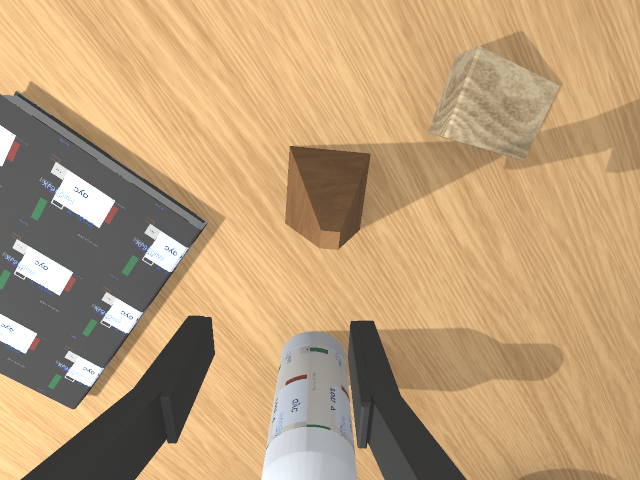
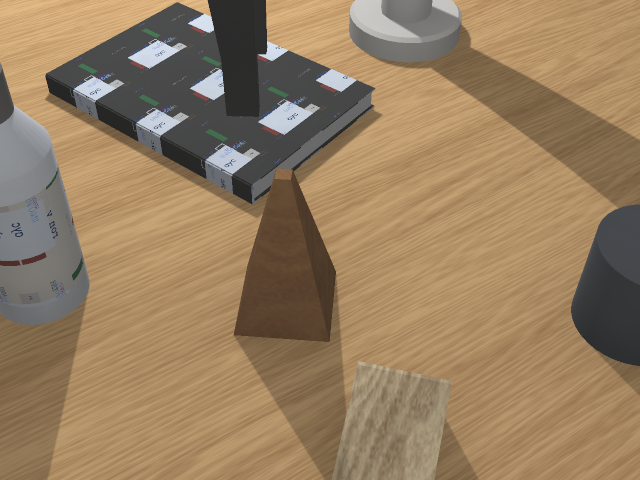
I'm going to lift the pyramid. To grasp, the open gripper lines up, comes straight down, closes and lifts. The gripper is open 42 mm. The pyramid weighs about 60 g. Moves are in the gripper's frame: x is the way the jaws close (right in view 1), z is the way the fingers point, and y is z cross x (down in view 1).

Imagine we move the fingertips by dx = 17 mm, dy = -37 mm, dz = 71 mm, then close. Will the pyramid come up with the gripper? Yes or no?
No

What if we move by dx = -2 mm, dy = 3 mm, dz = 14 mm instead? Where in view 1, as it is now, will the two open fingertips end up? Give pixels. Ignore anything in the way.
(221, 317) and (341, 321)

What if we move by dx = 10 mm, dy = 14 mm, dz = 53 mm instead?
(270, 291) and (359, 293)

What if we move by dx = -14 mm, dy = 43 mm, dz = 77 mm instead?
(235, 313) and (309, 315)

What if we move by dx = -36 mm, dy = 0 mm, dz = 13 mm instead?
(121, 308) and (243, 312)

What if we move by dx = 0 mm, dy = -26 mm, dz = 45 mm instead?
(241, 213) and (344, 216)

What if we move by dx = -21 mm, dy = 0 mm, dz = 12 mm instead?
(162, 312) and (285, 315)

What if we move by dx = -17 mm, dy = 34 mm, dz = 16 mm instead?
(189, 380) and (297, 383)

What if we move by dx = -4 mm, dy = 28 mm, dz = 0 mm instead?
(209, 403) and (333, 406)
